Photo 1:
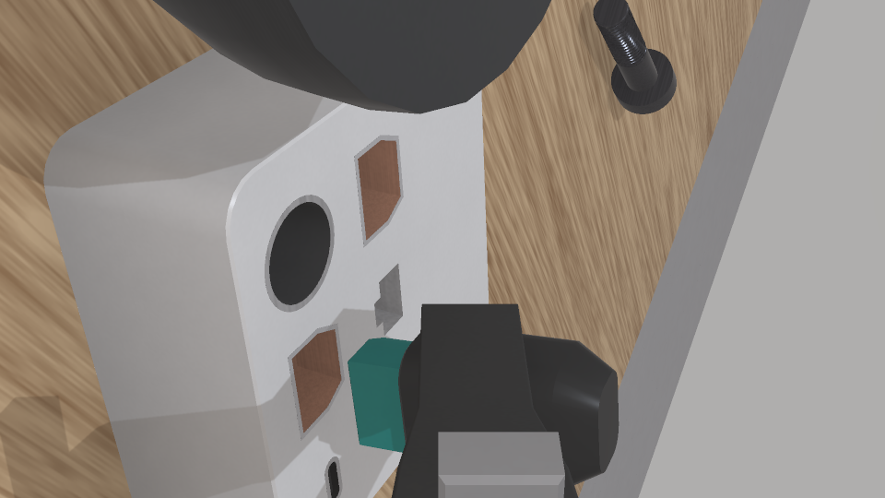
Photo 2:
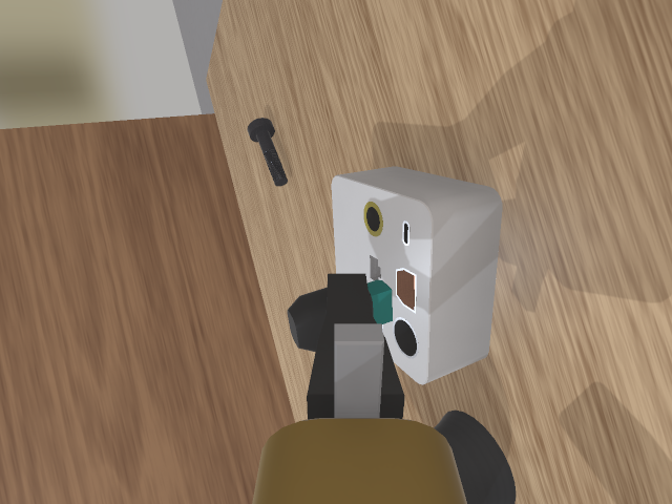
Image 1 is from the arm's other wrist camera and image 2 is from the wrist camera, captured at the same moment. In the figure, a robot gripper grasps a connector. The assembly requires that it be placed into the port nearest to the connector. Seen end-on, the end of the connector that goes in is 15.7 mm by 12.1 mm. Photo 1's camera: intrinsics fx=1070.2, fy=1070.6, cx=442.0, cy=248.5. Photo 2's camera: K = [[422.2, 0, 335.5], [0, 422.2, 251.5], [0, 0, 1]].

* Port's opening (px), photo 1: [318, 375]
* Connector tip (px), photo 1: [369, 384]
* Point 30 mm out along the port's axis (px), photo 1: [477, 425]
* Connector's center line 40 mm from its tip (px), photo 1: [607, 421]
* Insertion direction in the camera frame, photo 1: [-0.88, -0.21, 0.42]
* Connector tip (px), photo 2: [385, 297]
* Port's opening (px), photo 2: [405, 288]
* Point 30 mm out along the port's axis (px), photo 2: [343, 307]
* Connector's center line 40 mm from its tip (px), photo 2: [293, 328]
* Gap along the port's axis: 1.0 cm
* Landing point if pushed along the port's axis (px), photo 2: [405, 291]
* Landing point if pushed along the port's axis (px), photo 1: [317, 367]
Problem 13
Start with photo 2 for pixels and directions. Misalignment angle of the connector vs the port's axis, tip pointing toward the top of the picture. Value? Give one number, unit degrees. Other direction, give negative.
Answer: 1
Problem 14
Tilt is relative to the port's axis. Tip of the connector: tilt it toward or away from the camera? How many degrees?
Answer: Away, 7°
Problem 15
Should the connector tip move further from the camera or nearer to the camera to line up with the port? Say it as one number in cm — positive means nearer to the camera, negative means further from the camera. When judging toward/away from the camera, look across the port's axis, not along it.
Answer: 0.1
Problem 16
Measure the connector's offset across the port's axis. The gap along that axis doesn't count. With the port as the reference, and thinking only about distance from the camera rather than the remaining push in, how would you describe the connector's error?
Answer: Further from the camera than the target
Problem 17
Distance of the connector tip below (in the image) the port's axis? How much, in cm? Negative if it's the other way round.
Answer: 0.1
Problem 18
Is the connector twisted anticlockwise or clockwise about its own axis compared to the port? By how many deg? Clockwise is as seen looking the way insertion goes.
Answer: Clockwise, 6°
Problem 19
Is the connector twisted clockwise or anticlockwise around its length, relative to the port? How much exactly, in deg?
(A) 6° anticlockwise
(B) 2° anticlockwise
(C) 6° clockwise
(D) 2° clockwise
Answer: C
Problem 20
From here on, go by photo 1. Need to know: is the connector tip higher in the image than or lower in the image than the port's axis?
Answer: Higher
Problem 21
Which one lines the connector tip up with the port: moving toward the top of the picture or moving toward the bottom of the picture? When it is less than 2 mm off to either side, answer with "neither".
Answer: neither
